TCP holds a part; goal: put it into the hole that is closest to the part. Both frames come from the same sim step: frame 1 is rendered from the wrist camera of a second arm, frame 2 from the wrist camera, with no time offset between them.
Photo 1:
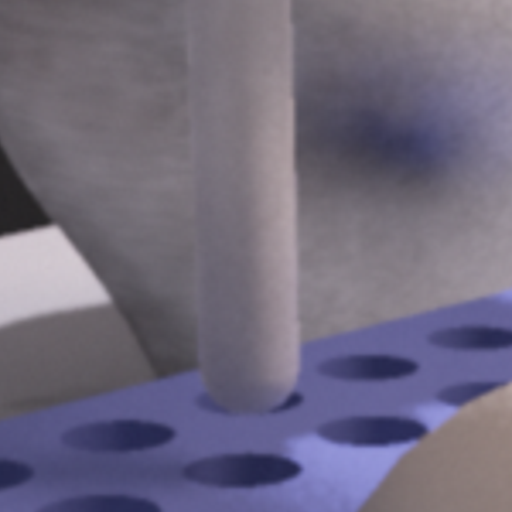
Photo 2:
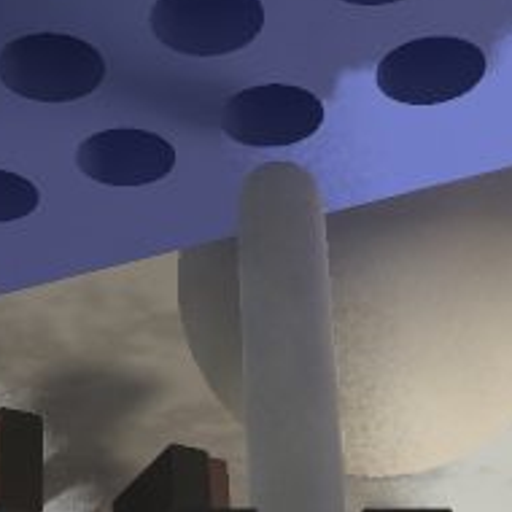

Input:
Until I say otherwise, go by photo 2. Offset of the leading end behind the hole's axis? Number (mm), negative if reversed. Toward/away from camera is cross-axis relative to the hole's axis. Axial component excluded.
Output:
+1.3
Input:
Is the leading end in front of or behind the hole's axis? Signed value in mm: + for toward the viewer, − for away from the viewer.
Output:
-1.3
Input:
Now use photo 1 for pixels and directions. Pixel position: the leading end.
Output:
(250, 412)
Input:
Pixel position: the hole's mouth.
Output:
(242, 470)
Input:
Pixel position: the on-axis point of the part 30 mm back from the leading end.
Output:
(240, 68)
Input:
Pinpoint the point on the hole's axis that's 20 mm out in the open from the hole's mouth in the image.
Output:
(236, 247)
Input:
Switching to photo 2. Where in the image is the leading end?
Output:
(277, 169)
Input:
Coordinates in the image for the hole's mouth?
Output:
(271, 116)
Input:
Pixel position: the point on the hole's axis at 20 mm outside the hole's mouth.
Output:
(281, 287)
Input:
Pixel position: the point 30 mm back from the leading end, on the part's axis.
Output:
(294, 443)
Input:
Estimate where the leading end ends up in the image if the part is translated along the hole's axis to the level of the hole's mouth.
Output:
(275, 124)
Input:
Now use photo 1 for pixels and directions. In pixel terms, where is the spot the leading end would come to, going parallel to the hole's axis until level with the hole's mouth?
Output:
(252, 473)
